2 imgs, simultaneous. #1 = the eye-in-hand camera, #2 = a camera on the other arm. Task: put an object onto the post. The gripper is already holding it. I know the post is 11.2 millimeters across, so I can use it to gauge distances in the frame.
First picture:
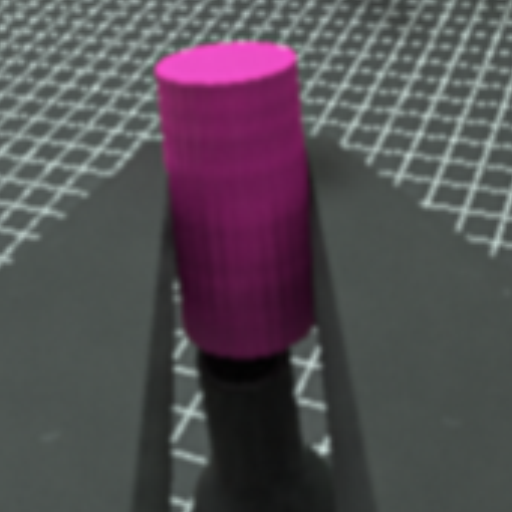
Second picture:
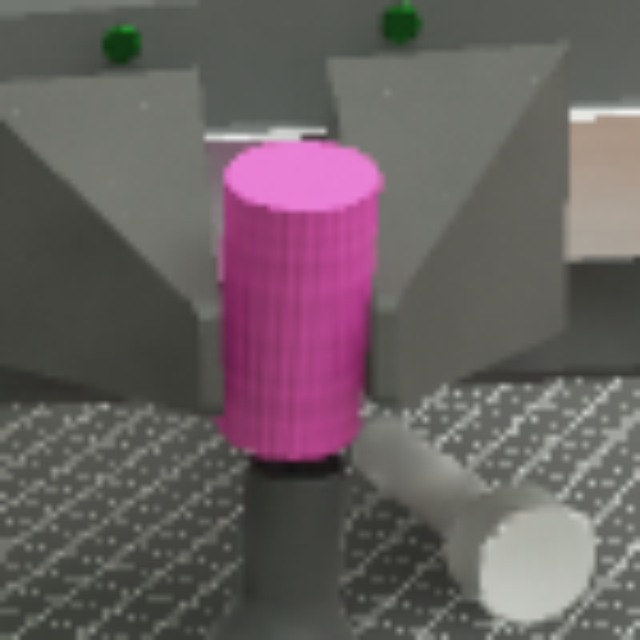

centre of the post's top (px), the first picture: (242, 353)
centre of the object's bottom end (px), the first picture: (250, 319)
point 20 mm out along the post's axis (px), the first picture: (220, 211)
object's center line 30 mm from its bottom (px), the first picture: (226, 63)
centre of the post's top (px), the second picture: (298, 463)
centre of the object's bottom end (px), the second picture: (287, 420)
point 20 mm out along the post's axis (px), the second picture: (311, 289)
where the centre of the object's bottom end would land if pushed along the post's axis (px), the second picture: (284, 462)
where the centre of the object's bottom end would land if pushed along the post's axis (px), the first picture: (255, 353)
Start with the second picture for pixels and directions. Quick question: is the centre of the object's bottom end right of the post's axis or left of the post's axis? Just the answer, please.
left
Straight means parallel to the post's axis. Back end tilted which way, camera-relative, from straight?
Toward the camera.
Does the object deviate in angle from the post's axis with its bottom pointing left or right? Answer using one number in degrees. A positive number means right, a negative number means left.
1
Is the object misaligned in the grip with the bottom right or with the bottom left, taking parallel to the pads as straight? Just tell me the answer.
left
